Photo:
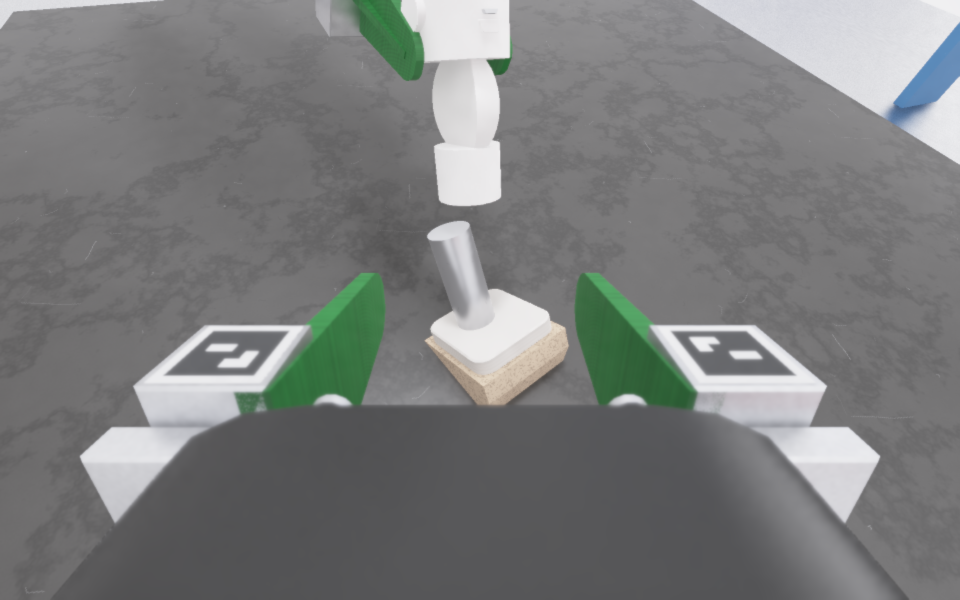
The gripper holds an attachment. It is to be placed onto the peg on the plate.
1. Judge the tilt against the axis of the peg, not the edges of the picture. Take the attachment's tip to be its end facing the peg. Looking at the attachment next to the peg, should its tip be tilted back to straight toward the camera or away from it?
Its tip should be tilted back away from the camera.

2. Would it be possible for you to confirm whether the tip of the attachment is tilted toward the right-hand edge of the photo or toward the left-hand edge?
It is tilted toward the left-hand edge.

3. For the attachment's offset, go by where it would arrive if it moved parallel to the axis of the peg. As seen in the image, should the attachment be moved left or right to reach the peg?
Left

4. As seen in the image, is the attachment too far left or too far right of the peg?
Too far right

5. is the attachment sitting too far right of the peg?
yes
